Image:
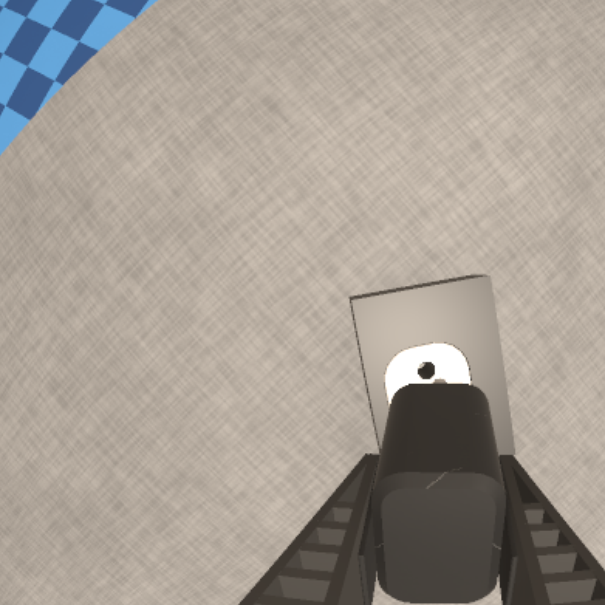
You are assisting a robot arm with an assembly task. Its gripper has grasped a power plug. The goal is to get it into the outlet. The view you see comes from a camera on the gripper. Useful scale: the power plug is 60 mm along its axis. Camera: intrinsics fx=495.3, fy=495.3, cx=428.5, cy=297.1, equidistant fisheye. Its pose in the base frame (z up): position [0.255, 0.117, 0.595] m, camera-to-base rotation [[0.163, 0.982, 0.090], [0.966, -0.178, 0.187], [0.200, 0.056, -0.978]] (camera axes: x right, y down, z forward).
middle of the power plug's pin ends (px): [439, 412]
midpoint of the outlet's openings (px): [431, 397]
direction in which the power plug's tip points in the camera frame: [0.02, -0.26, 0.97]
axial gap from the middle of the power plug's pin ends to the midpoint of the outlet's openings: 18.1 mm
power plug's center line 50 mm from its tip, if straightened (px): [492, 477]
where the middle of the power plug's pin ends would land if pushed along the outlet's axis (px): [427, 397]

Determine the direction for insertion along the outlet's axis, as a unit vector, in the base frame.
[0.00, 0.00, -1.00]

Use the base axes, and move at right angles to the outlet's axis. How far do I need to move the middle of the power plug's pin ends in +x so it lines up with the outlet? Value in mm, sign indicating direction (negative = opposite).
0.3

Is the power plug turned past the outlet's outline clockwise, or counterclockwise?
clockwise

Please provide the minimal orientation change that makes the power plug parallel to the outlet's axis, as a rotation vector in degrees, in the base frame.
[-15, -10, 0]

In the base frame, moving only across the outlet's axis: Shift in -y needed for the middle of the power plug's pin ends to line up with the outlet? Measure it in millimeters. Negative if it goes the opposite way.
-1.2

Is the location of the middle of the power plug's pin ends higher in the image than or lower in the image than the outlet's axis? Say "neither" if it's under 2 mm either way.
neither

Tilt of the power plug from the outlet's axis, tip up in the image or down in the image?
up

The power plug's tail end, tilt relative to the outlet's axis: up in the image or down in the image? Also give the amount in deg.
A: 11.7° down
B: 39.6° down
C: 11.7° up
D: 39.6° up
A

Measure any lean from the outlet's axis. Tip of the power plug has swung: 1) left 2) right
2
